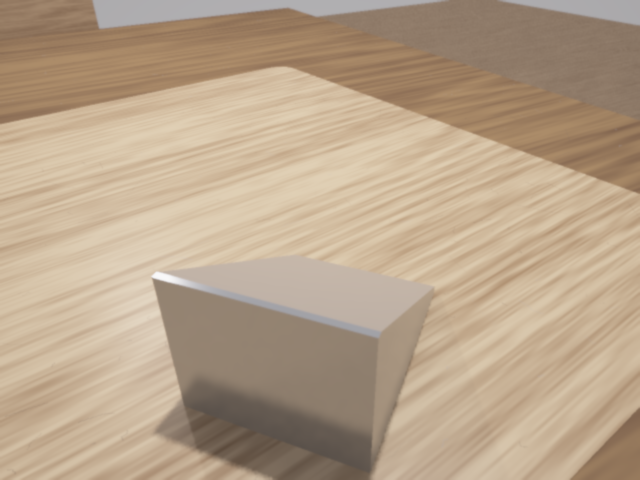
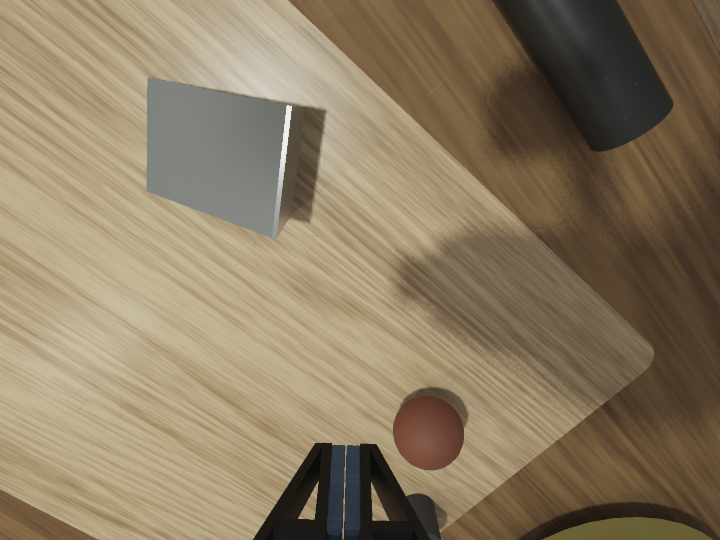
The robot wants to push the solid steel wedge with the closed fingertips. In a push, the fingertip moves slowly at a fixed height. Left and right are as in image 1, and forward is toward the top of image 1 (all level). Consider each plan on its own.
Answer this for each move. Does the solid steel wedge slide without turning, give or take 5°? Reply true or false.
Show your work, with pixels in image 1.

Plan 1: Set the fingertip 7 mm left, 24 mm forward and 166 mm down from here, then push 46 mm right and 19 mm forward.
Center of mass: (308, 328)
Path: (106, 417) to (280, 362)
Looking along the push, its line passes 1 mm left of the center of mass.
That leaves almost no lever to turn it.
Answer: true

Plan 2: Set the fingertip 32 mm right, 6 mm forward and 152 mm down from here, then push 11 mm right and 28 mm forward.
Center of mass: (308, 328)
Path: (233, 445) to (290, 354)
The line of the push goes through the center of mass.
That leaves almost no lever to turn it.
Answer: true
